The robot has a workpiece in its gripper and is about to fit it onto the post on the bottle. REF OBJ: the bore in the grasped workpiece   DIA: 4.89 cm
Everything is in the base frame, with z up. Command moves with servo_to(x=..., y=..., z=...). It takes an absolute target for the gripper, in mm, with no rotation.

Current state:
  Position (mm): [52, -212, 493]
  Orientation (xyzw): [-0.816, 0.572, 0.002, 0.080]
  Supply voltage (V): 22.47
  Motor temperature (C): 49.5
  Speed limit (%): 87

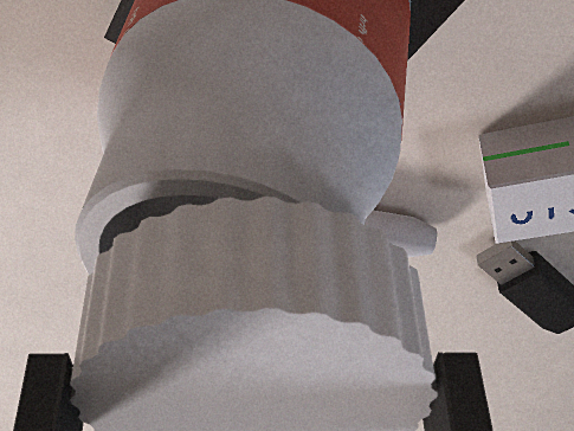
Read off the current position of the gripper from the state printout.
[52, -212, 493]
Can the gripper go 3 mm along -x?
servo_to(x=49, y=-212, z=493)
